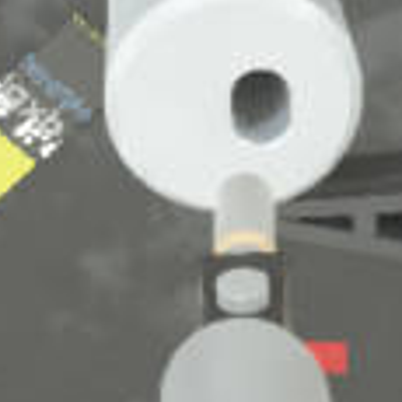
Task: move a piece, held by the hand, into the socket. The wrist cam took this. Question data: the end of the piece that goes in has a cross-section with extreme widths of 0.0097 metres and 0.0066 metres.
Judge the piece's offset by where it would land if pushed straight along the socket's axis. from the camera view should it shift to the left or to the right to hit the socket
to the right

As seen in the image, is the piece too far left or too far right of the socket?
Too far left

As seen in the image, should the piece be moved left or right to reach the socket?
Right

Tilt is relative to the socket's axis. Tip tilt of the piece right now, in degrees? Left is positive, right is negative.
-4°

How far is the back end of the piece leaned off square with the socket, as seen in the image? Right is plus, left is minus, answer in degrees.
-4°

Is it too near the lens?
No

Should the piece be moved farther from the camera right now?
No

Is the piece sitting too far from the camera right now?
Yes
